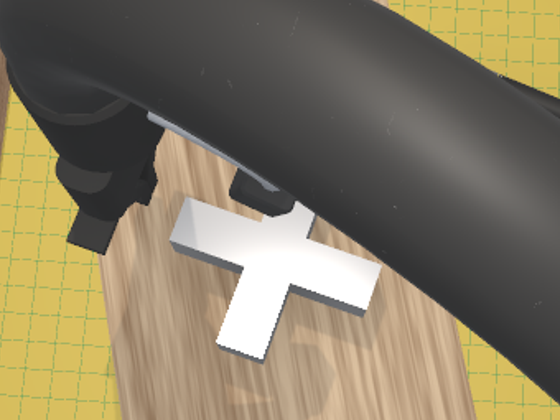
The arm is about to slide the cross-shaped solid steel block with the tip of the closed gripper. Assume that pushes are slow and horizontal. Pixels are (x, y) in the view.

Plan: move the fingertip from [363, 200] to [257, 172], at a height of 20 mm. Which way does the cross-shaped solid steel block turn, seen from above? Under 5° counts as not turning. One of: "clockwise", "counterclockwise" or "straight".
counterclockwise
